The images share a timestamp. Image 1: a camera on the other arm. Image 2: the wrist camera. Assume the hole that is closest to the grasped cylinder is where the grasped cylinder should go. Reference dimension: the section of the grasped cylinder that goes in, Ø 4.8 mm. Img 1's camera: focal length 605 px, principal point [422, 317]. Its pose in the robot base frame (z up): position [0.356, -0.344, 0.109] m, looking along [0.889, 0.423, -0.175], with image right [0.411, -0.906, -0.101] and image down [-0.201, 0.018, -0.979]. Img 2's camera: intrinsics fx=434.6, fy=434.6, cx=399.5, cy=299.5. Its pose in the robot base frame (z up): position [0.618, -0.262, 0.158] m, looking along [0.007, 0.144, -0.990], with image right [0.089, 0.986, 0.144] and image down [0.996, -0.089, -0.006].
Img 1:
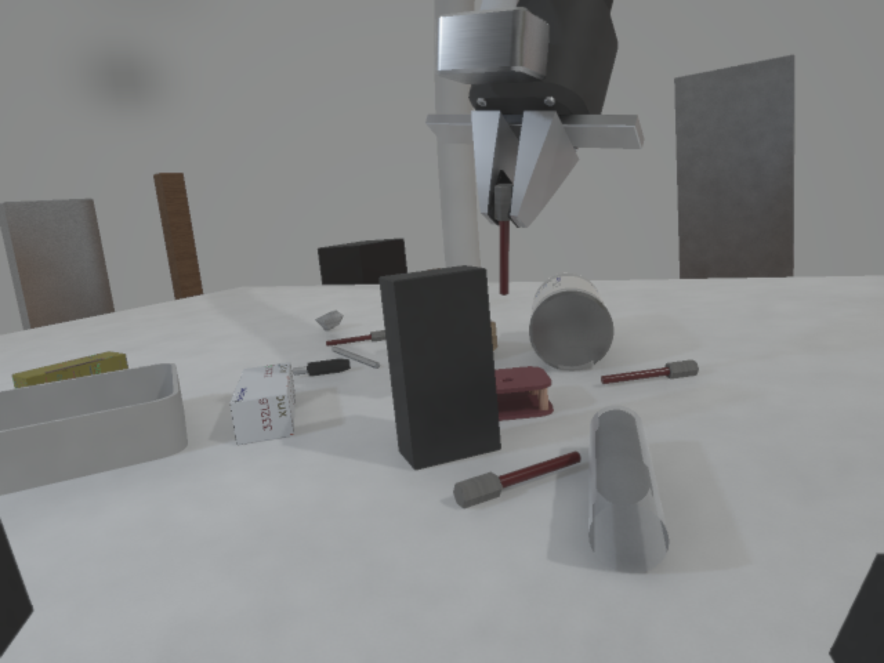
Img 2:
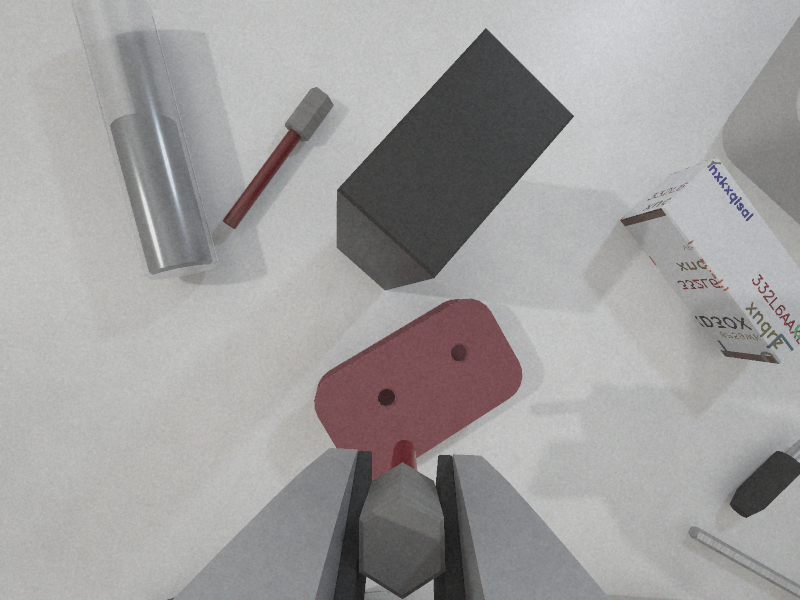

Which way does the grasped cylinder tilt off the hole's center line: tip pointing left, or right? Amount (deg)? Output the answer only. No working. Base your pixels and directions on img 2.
right, 9°
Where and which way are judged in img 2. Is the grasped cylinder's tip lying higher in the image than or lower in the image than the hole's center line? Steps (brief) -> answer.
Tip at [404, 450], hole at [386, 398]
Gap along the axis ≈ 45.4 mm
Pushed straight in, it lands at [382, 403]
Its miss has a component of 5.4 px down in the image
Scale that way ≈ 3.07 px/mm
Offset = 5.4 / 3.07 = 1.8 mm
Final answer: lower
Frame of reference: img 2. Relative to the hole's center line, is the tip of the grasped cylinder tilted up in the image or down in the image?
down
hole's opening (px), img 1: [507, 379]
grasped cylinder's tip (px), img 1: [504, 293]
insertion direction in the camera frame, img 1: [0.10, 0.98, 0.17]
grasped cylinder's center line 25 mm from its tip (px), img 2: [403, 475]
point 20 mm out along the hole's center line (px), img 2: [395, 413]
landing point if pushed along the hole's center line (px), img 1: [510, 379]
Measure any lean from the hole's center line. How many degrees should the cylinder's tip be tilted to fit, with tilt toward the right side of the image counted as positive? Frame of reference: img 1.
4°
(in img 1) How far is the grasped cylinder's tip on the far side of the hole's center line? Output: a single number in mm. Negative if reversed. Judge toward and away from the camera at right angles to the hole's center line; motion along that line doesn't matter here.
1.1
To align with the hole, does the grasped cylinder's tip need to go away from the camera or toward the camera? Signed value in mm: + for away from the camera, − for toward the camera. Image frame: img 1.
-1.1
